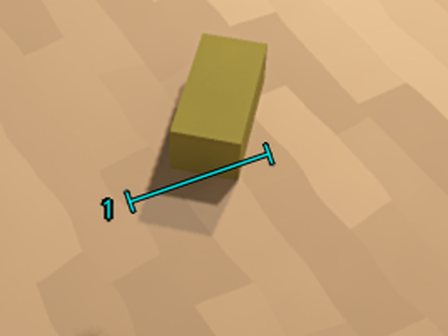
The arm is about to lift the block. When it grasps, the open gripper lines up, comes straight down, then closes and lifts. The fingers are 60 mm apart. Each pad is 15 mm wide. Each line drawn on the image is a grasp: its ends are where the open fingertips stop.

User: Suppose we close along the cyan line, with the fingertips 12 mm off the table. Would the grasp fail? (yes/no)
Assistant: yes
